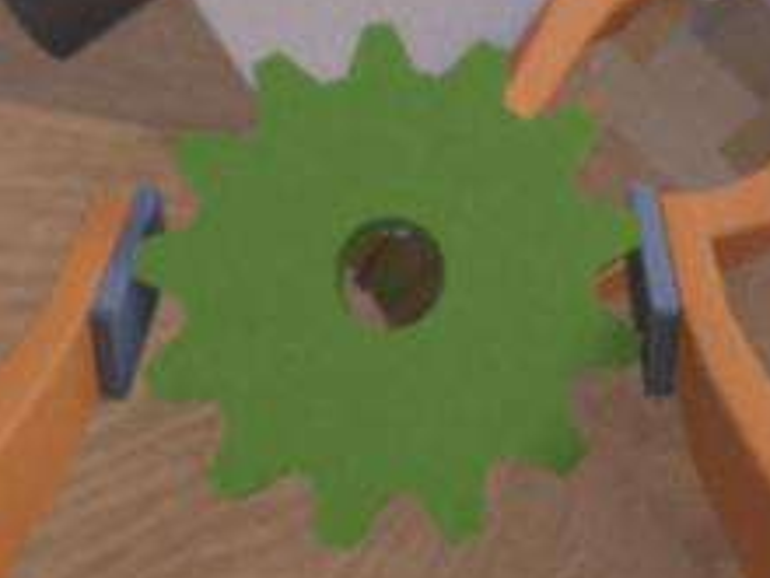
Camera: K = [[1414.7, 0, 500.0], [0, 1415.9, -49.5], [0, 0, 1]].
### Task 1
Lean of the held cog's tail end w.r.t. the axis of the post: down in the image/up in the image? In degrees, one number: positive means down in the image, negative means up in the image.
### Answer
1

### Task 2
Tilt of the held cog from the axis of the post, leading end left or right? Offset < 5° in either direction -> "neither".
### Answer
neither
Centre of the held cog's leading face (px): (396, 283)
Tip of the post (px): (415, 280)
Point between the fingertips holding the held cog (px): (396, 225)
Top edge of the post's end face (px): (416, 232)
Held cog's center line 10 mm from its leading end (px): (389, 272)
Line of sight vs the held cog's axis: 6°
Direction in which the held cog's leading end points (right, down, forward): [-0.01, 0.31, 0.95]

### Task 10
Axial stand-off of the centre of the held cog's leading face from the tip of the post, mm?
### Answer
Can't tell exactly from nearly end-on: about 1 to 16 mm. A look from the side would help.
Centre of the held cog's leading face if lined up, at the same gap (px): (414, 277)
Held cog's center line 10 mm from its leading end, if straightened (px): (390, 271)
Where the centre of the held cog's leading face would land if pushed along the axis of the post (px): (398, 285)
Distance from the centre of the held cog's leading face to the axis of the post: 1.8 mm
